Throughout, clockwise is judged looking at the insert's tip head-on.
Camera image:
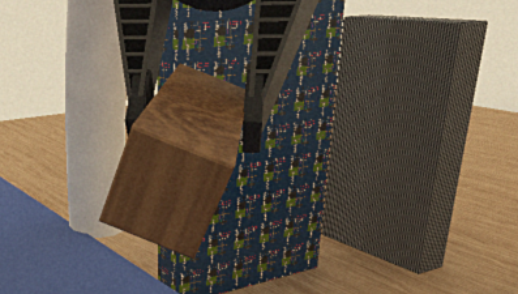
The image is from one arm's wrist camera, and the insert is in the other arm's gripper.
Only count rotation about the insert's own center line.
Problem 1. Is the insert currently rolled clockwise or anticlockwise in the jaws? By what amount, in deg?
20.8 degrees clockwise
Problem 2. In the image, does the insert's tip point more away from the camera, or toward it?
toward
